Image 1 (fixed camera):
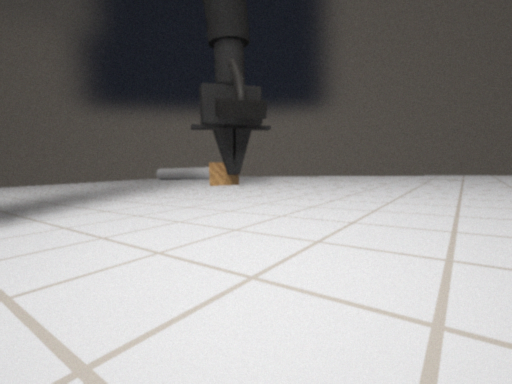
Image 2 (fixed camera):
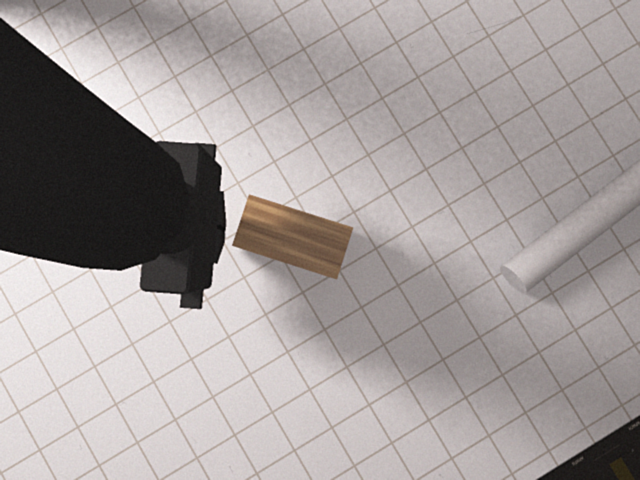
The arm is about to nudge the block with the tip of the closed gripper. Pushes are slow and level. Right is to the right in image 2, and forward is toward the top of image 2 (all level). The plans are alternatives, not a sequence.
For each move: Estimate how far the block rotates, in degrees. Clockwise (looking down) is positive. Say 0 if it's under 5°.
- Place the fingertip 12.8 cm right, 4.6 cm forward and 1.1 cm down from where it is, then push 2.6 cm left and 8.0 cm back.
46
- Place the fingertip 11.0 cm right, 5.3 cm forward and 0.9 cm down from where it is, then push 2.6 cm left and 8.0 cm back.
50
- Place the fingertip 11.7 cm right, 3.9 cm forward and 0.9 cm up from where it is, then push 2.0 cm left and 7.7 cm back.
46
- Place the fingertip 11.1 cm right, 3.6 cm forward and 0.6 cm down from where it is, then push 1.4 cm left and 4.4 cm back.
29
